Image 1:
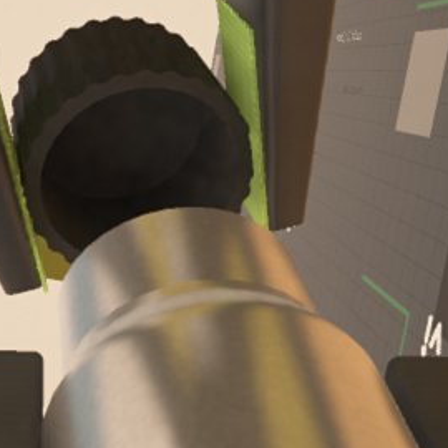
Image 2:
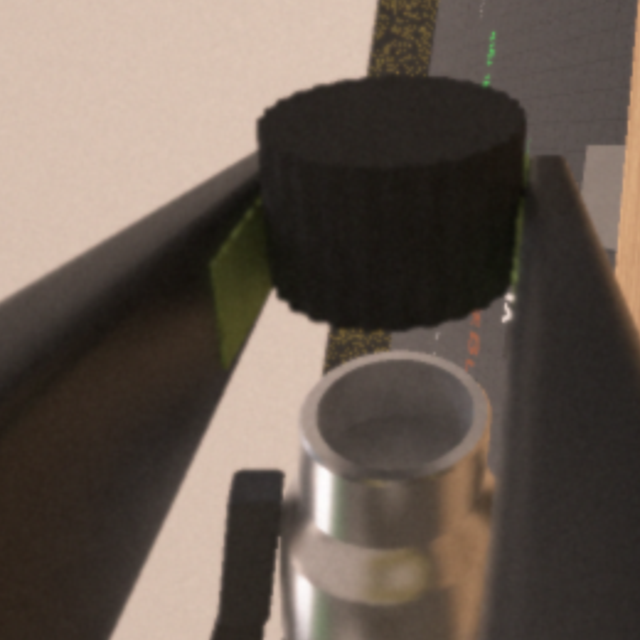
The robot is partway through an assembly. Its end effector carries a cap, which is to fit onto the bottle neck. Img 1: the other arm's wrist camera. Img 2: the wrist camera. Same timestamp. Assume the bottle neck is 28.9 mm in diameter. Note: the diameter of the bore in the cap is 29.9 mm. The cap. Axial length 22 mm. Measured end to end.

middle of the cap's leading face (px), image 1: (140, 180)
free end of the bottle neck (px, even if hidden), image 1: (176, 301)
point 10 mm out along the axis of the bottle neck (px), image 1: (162, 248)
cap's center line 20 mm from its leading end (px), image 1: (115, 119)
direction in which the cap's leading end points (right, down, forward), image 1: [0.15, 0.48, -0.86]
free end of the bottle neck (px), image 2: (396, 409)
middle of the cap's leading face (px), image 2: (399, 261)
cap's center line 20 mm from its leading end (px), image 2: (395, 129)
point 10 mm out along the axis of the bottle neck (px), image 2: (399, 356)
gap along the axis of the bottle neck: 26.3 mm
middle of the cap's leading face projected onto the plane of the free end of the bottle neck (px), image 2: (393, 408)
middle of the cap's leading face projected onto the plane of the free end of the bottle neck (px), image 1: (172, 304)
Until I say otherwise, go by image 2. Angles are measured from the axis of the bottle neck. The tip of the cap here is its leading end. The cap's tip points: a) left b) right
b
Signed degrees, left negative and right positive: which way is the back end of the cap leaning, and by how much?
-4°
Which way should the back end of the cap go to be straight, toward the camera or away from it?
Toward the camera, by 3°.
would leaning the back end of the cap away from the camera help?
no
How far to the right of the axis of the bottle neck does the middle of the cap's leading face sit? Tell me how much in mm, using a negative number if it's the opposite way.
-0.5
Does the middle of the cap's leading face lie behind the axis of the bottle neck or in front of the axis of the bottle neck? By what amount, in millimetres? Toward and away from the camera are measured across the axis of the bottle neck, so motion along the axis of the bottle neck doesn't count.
behind, 0.4 mm
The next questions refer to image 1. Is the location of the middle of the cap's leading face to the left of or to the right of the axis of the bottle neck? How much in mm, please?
left, 0.5 mm
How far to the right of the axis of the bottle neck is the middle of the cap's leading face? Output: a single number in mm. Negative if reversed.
-0.5
